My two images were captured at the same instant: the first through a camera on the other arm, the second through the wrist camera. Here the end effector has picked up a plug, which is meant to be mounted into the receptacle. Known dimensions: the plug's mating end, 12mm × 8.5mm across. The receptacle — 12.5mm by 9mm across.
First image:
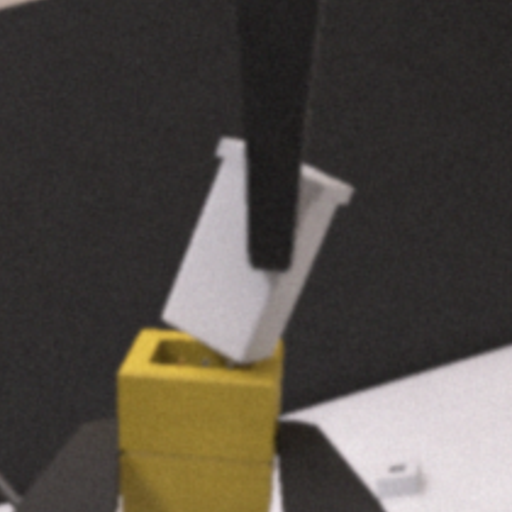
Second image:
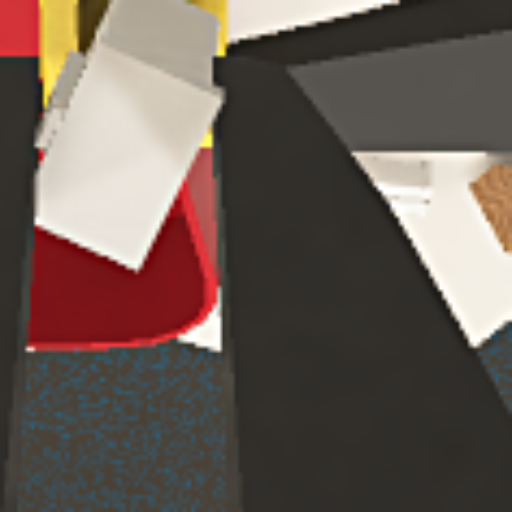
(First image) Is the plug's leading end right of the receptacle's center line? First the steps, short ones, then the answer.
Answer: Tip at (217, 338), receptacle at (204, 354)
Gap along the axis ≈ 2.4 mm
Pushed straight in, it lands at (216, 357)
Its miss has a component of 11.9 px right
Scale that way ≈ 8.26 px/mm
Offset = 11.9 / 8.26 = 1.4 mm
Final answer: yes
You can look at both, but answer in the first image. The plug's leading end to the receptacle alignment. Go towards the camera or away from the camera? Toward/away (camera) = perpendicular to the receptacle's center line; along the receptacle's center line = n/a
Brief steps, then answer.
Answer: The first image: tip at (217, 338), receptacle at (204, 354)
The second image: tip at (142, 62), receptacle at (133, 60)
Let g be the gap along the axis, d the offset away from the first image's camera, and s the offset to the right in the first image
s ≈ 1.4 mm
In the first image it looks 1.9 mm out along the axis: 0.93 g + 0.37 d = 1.9
In the second image it looks 0.7 mm across the axis (right is positive): -0.99 d - 0.1 s = 0.7
Solving: g = 2.4 mm, d = -0.8 mm
Final answer: away
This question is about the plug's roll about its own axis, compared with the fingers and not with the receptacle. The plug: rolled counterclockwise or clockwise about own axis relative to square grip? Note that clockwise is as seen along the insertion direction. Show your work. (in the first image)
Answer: Across its tip, its midline runs from (177, 316) to (258, 361)
Square in the fingers, that would run from (170, 320) to (263, 357)
So it's rolled about 24° clockwise
Final answer: clockwise
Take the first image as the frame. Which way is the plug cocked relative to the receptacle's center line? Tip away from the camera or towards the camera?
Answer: towards
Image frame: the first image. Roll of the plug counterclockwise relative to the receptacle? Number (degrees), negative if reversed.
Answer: -23
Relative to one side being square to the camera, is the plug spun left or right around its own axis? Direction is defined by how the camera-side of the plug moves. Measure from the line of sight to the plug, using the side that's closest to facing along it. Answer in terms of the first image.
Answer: left
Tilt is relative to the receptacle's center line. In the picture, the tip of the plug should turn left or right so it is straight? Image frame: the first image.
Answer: right
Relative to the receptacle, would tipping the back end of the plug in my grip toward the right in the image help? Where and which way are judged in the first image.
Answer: No
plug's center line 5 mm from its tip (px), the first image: (232, 301)
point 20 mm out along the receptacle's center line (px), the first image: (209, 192)
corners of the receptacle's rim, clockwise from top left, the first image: (160, 337), (259, 344), (252, 371), (147, 364)
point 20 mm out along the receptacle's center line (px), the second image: (134, 223)
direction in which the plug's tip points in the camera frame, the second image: [0.13, -0.32, 0.94]
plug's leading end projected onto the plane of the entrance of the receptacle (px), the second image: (142, 44)
